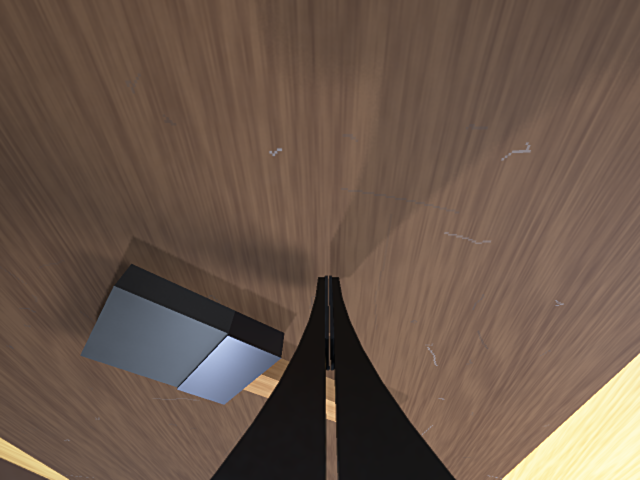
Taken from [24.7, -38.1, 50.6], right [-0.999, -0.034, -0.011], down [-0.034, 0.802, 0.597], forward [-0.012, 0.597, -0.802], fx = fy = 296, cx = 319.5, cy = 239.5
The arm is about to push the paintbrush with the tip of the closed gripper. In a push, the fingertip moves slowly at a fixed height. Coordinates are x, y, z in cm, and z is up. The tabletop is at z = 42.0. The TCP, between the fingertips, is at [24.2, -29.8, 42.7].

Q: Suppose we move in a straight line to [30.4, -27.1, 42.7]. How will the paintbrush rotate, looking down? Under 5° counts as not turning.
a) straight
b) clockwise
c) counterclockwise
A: c

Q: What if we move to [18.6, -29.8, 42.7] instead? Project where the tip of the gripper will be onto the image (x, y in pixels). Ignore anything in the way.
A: [474, 296]

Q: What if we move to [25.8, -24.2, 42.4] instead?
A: [289, 364]

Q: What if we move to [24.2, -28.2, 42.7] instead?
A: [326, 318]
